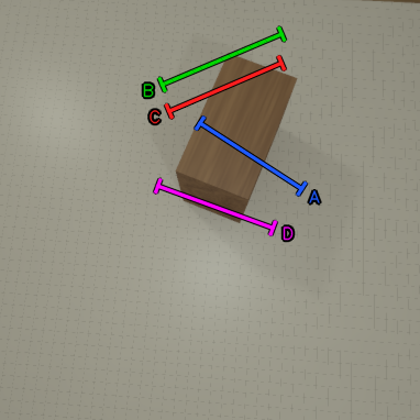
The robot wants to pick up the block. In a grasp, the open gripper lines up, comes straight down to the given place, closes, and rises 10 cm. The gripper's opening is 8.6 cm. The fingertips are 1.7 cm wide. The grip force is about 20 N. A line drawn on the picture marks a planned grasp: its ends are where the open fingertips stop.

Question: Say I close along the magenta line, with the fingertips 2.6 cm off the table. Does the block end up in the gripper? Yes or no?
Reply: Yes
